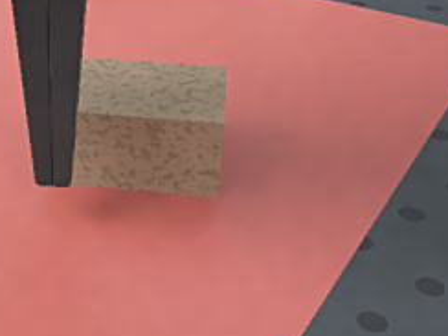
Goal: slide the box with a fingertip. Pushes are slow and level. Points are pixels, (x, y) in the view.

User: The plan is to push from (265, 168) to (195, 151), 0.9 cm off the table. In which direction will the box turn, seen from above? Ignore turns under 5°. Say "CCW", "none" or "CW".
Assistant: none
